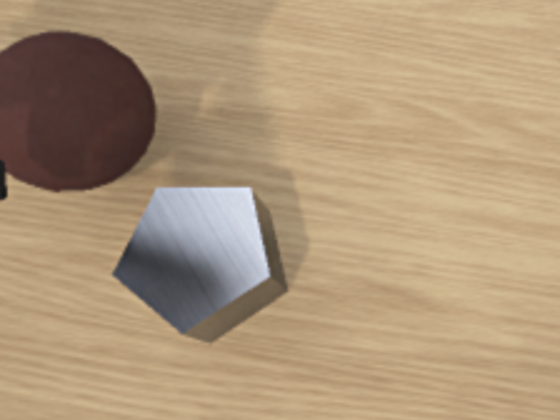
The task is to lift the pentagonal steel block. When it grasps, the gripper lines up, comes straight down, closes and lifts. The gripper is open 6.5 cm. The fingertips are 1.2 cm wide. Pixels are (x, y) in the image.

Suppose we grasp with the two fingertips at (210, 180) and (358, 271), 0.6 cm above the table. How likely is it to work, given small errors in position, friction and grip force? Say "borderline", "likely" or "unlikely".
unlikely
